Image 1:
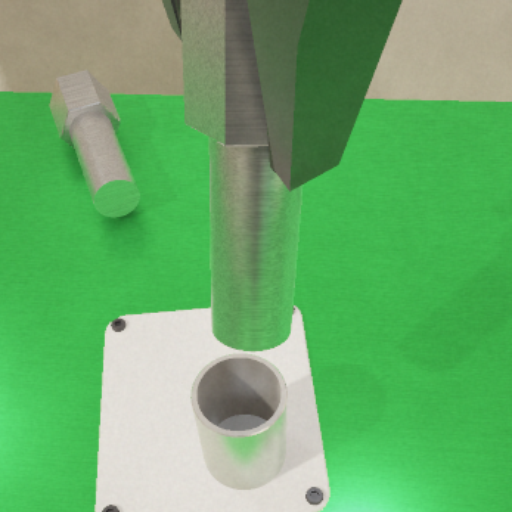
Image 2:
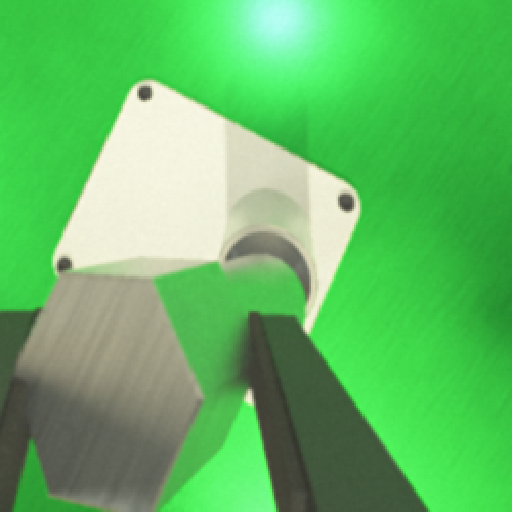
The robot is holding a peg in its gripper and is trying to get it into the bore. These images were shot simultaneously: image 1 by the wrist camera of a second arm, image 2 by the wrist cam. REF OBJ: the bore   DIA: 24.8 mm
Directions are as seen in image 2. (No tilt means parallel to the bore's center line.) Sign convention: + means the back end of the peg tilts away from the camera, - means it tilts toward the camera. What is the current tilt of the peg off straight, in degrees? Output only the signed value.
-12

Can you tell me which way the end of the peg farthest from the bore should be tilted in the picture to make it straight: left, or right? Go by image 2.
Right

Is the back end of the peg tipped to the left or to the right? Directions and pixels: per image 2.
left

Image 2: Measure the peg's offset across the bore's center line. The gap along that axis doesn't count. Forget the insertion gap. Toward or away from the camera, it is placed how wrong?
Too much toward the camera

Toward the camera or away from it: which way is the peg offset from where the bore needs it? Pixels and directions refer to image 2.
Toward

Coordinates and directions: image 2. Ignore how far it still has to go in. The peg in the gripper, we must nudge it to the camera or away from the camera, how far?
Away from the camera, 5.3 mm.
